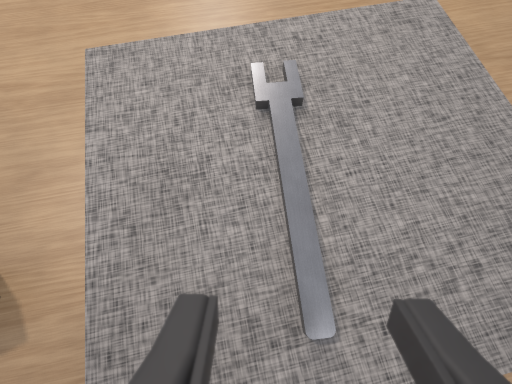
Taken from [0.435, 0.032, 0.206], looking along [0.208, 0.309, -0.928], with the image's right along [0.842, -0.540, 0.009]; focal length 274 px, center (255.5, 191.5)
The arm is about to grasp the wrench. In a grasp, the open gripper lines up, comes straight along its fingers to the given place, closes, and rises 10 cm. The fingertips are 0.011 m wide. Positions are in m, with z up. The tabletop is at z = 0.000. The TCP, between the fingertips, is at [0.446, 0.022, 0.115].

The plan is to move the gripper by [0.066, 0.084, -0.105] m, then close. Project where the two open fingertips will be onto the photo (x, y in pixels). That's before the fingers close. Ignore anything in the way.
[253, 162] and [318, 163]

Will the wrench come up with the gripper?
Yes.
